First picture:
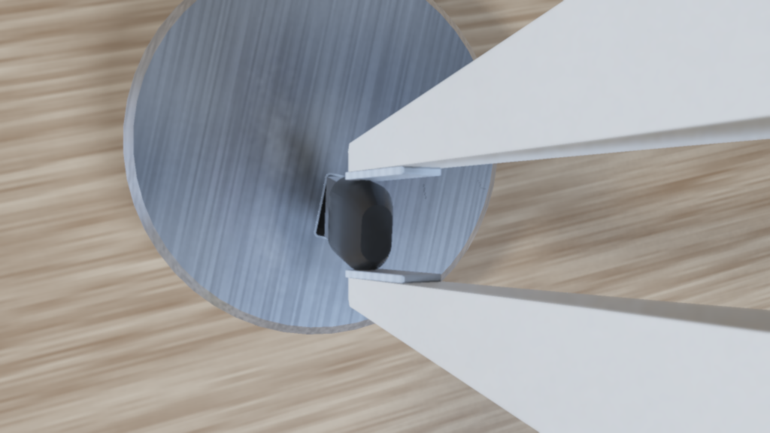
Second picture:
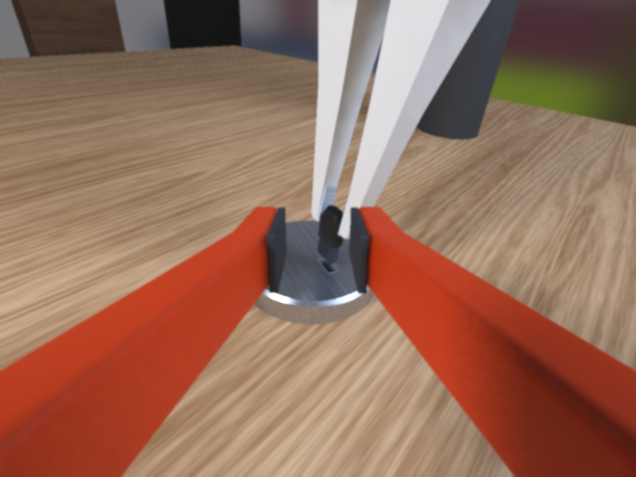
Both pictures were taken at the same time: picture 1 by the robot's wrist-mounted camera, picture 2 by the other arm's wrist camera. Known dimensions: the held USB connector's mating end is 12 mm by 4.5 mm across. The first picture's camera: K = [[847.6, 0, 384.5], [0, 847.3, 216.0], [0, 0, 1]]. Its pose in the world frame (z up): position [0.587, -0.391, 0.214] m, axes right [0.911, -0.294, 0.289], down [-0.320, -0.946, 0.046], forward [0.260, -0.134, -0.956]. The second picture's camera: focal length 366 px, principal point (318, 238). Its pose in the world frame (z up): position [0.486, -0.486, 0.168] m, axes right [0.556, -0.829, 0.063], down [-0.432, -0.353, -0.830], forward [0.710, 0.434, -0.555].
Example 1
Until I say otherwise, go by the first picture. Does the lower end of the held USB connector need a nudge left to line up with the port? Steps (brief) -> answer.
Tip at (336, 207), port at (333, 207)
Gap along the axis ≈ 6.0 mm
Pushed straight in, it lands at (329, 206)
Its miss has a component of 3.9 px left
Scale that way ≈ 4.81 px/mm
Offset = 3.9 / 4.81 = 0.8 mm
Answer: no
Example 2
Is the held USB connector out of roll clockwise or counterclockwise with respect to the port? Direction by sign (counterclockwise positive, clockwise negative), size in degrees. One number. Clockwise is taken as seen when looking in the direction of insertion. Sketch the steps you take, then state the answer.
Across its tip, its midline runs from (335, 237) to (337, 176)
Matched to the port, that would run from (329, 236) to (343, 177)
So it's rolled about 11° counterclockwise
Answer: 11
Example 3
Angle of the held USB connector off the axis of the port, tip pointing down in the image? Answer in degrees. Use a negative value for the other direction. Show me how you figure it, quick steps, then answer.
Tip at (336, 207)
30 mm back along its center line: (376, 233)
If it were straight, that would be at (380, 213)
The difference has a component of 19.8 px down in the image
At about 6.16 px/mm, that's 19.8 / 6.16 = 3.2 mm
Its back end leans asin(3.2 / 30) = 6° that way, so its tip points up in the image
Answer: -6
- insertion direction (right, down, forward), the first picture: [-0.29, -0.05, 0.96]
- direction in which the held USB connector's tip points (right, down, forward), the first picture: [-0.27, -0.15, 0.95]
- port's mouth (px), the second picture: (327, 265)
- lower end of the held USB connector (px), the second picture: (326, 256)
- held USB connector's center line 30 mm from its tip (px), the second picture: (335, 210)
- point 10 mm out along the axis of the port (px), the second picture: (328, 250)
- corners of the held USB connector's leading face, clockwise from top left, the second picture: (316, 251), (323, 248), (337, 262), (330, 265)
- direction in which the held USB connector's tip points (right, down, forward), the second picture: [-0.12, 0.77, 0.63]
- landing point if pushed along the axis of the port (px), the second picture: (326, 265)
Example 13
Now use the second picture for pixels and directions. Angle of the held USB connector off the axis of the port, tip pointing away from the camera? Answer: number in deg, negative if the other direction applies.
5
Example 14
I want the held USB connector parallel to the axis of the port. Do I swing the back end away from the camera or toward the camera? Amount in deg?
away, 5 deg
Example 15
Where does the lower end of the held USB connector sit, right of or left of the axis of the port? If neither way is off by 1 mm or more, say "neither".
neither
